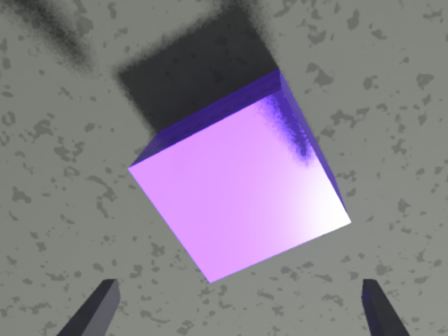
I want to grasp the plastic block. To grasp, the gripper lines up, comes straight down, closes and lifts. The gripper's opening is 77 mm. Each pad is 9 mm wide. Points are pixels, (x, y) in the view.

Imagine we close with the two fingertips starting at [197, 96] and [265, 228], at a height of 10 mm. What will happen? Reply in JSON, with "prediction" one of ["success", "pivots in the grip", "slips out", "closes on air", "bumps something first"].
{"prediction": "success"}
